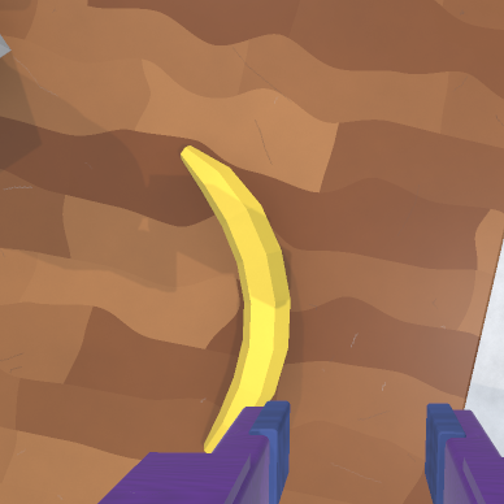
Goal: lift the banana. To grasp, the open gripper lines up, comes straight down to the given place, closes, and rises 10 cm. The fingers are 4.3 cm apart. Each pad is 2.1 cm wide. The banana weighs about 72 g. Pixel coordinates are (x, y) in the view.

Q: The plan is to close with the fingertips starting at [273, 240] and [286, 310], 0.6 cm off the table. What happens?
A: A finger hits the banana on the way in.
